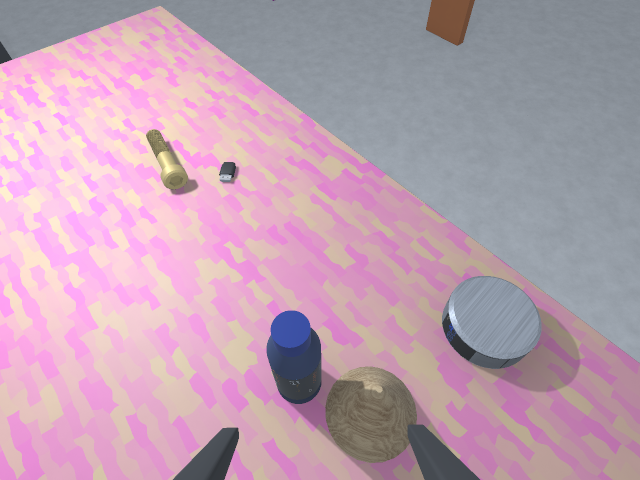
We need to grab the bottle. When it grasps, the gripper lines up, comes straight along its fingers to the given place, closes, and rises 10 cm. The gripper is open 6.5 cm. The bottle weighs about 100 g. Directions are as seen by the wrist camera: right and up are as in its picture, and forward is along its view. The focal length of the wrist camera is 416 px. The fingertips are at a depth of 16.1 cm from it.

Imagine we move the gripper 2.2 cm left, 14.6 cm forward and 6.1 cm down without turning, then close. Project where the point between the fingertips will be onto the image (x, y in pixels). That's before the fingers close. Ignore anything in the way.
(291, 424)

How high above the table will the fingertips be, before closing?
6.5 cm

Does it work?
No
